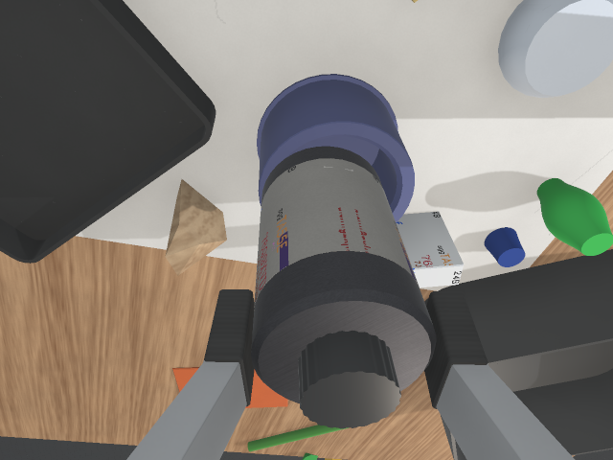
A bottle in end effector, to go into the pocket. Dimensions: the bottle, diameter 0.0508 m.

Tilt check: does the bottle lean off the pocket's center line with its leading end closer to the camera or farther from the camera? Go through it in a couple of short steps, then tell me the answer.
If it were straight, the bottle would be seen about 37° from end-on
It's seen about 33° from end-on
Its back end leans 37 - 33 = 4° closer to the camera, so its leading end points farther from the camera
Answer: Farther

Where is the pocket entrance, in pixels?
(336, 193)

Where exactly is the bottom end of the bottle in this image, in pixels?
(322, 199)

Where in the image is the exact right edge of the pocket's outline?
(397, 183)

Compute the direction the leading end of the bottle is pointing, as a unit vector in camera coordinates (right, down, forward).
[-0.05, -0.60, 0.80]

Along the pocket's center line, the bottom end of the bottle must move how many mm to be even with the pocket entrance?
2.9 mm

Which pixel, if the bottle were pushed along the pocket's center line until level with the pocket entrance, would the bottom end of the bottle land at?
(321, 195)

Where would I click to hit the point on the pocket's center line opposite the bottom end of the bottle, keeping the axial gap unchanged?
(337, 197)
